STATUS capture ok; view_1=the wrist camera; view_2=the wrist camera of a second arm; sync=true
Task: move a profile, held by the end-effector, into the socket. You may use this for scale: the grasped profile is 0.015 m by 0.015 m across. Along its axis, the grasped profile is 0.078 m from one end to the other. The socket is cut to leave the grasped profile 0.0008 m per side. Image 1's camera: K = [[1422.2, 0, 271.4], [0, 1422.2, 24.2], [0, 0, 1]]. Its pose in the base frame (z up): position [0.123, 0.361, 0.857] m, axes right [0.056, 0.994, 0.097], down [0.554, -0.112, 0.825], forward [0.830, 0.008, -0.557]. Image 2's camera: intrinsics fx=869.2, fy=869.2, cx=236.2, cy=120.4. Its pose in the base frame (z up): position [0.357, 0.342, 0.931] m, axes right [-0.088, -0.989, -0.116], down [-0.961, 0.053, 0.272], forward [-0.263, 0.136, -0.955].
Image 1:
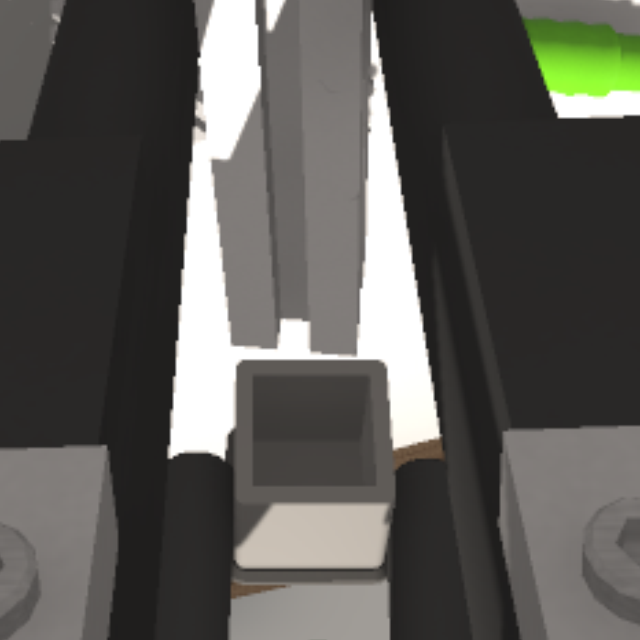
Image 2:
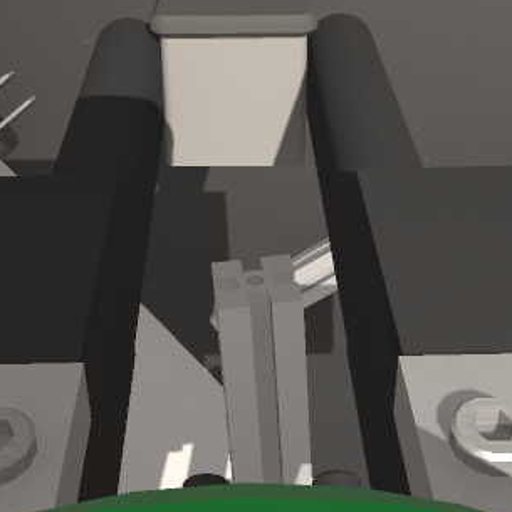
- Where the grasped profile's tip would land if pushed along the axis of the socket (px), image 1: [293, 415]
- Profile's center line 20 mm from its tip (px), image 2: [261, 368]
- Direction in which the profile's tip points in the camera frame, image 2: [-0.07, -0.91, -0.40]
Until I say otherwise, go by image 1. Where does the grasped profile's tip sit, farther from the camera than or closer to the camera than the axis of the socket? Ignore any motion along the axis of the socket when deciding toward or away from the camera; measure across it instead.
Farther
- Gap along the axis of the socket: 30.3 mm
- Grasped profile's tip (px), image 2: [255, 280]
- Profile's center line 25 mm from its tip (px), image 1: [295, 176]
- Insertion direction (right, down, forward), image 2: [-0.02, -0.91, -0.42]
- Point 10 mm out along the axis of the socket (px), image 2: [238, 188]
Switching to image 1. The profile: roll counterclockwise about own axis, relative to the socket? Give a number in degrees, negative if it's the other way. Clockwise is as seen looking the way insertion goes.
-7
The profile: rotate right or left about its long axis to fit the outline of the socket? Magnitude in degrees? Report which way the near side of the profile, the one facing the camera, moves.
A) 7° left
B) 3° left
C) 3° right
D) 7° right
D
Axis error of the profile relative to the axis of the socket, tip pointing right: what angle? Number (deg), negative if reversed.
3
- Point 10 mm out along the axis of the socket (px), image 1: [316, 392]
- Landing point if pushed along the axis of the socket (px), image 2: [253, 130]
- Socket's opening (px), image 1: [313, 428]
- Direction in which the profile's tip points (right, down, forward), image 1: [0.04, 0.67, 0.74]
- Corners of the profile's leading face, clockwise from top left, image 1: [247, 240], [365, 250], [356, 356], [231, 345]
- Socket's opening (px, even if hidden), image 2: [237, 135]
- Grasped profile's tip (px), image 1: [300, 296]
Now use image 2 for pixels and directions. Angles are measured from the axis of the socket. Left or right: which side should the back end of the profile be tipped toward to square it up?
Left
